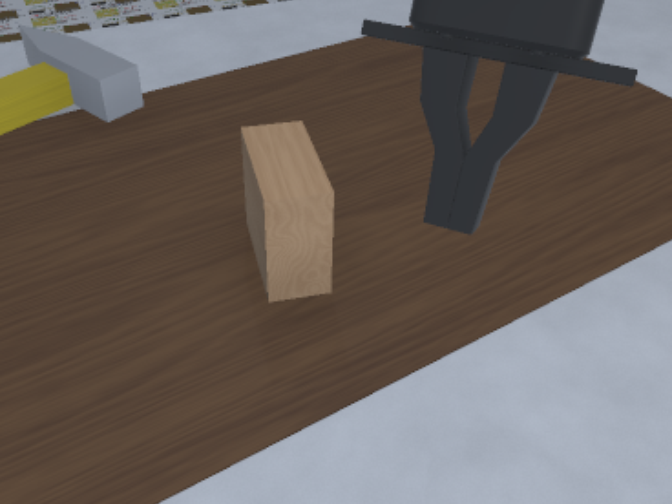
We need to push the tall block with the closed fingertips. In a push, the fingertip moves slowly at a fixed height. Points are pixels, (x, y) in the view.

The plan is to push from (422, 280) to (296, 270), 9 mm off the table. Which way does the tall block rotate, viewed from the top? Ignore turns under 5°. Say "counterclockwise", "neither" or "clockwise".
clockwise
